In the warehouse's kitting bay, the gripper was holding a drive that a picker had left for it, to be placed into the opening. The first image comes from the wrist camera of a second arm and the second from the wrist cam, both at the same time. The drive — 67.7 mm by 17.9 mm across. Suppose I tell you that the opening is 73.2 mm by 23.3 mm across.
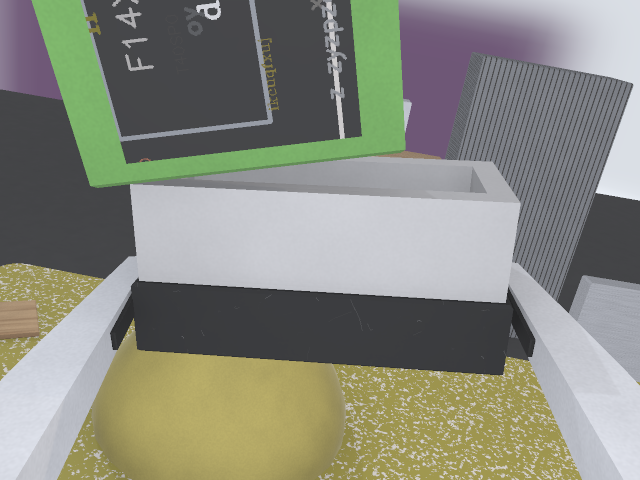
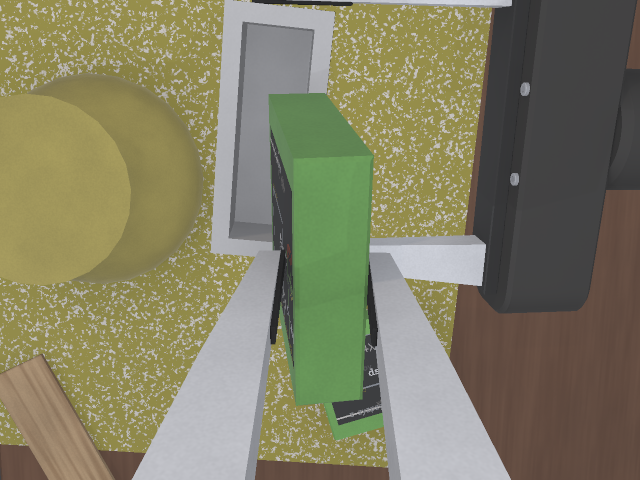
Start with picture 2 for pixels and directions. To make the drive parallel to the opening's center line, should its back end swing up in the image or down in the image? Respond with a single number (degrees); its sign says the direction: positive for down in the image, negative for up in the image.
-8
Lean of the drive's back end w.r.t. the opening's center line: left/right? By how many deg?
7 deg right
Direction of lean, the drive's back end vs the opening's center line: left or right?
Right
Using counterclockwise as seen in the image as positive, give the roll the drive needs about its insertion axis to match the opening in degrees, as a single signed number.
-6
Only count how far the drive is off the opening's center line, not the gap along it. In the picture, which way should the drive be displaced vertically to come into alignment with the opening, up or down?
Up
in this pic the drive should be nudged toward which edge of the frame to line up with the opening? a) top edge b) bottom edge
a
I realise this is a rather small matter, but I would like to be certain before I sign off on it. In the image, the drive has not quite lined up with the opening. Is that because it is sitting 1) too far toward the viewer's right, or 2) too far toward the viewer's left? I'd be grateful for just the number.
1
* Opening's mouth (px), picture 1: (327, 171)
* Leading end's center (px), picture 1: (250, 157)
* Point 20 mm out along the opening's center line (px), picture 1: (329, 88)
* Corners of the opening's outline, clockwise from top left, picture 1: (164, 177), (193, 154), (472, 166), (487, 193)
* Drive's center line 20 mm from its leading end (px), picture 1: (234, 68)
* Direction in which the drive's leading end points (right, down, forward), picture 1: [0.11, 0.87, 0.47]
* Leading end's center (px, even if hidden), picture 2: (297, 193)
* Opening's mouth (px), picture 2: (269, 138)
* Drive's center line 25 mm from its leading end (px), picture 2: (307, 222)
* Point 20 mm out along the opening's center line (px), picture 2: (267, 147)
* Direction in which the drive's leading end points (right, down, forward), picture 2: [-0.16, -0.42, 0.89]
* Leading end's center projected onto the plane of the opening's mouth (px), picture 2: (297, 189)
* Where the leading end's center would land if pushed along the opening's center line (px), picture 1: (251, 181)
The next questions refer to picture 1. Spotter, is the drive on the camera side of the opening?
Yes
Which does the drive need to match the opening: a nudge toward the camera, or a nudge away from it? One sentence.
It needs a nudge away from the camera.
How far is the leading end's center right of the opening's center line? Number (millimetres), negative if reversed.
-17.9
